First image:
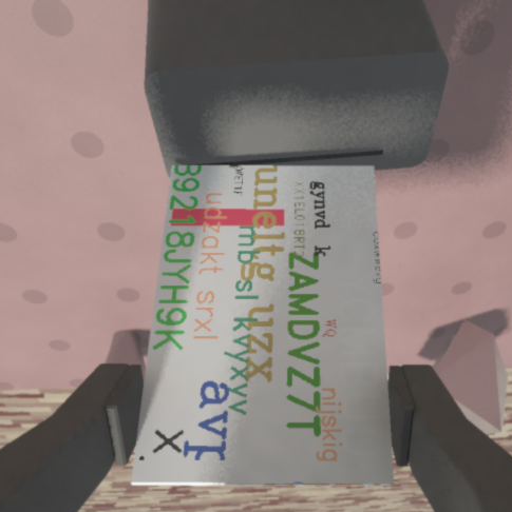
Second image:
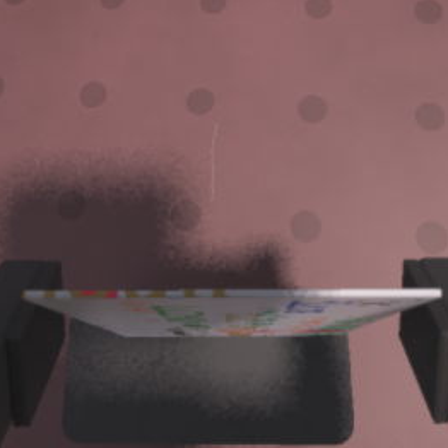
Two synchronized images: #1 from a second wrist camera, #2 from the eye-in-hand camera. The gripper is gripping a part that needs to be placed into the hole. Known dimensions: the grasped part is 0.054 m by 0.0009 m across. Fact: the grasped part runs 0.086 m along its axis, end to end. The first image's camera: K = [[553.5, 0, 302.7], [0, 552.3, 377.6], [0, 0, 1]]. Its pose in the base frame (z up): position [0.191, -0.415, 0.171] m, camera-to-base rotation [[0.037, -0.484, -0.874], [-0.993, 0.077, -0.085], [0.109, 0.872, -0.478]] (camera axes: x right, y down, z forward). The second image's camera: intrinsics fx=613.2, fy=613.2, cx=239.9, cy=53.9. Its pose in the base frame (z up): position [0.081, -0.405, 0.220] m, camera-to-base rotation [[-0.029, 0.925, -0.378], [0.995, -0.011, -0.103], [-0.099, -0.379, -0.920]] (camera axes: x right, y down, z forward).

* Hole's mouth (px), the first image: [285, 159]
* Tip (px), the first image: [272, 166]
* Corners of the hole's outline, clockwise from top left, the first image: [189, 165], [380, 150], [379, 154], [190, 169]
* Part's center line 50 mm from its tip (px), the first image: [267, 330]
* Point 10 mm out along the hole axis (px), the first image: [289, 185]
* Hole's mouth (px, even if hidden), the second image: [220, 321]
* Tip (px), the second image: [232, 334]
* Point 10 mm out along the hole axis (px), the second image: [215, 322]
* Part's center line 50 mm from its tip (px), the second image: [232, 317]
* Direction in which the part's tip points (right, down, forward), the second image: [-0.01, 0.46, 0.89]
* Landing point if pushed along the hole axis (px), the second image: [235, 333]
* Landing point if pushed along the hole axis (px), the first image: [271, 152]
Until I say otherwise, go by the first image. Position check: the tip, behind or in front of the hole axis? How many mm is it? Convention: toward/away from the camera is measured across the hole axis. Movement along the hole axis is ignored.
In front, 3.0 mm
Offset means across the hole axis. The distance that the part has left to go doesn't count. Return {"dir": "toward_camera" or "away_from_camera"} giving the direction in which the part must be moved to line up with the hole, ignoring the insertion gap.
{"dir": "away_from_camera"}
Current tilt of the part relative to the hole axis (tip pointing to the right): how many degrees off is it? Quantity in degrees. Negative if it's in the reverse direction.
7
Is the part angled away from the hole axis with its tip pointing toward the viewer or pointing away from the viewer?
Toward
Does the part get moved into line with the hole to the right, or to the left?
right
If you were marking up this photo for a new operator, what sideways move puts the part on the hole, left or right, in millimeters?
Right, 3.7 mm
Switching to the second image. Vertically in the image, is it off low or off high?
Low
